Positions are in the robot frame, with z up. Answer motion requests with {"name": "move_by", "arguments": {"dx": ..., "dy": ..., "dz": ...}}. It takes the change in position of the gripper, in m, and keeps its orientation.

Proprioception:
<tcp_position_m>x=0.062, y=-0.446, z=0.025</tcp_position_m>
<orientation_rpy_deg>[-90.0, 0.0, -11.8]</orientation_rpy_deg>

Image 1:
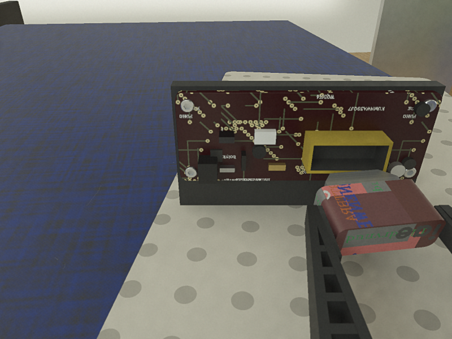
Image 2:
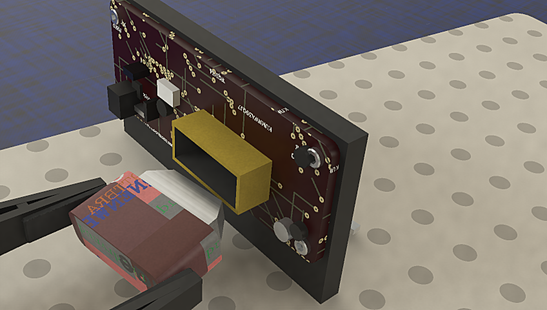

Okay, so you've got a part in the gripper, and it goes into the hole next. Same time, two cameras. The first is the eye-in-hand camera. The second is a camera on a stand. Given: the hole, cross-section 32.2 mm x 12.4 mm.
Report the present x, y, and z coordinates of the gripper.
x=0.062, y=-0.446, z=0.025
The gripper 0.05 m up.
{"name": "move_by", "arguments": {"dx": 0.000, "dy": 0.000, "dz": 0.050}}
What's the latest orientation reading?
[-90.0, 0.0, -11.8]
